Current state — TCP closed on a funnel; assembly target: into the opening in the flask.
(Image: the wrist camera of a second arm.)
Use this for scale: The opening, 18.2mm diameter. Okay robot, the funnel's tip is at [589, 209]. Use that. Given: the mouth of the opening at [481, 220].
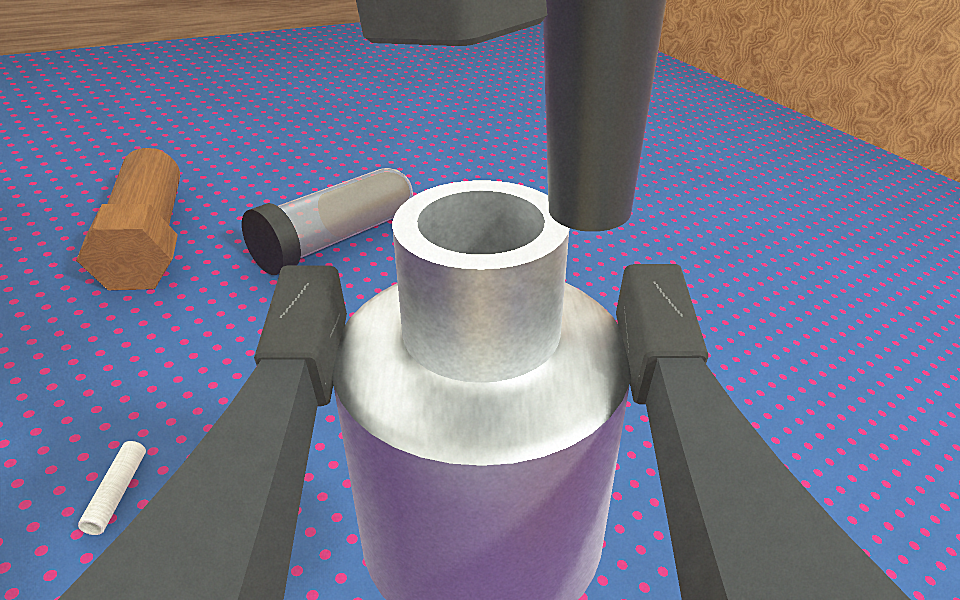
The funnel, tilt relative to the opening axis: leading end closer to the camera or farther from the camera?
farther
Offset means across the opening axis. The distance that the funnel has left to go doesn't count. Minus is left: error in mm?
13.9 mm
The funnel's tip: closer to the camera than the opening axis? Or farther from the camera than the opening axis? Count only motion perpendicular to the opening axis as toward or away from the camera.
closer
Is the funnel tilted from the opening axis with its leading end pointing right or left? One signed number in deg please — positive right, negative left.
2
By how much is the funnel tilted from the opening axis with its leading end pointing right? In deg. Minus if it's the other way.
2
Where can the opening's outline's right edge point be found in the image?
[544, 222]
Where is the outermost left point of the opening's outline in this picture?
[417, 217]
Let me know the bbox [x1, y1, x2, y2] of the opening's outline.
[417, 190, 544, 254]
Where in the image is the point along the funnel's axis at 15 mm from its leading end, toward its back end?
[598, 85]
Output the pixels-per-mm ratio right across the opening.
7.0
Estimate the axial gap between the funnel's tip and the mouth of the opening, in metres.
0.0094
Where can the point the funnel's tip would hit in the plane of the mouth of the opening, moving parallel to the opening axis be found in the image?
[583, 274]
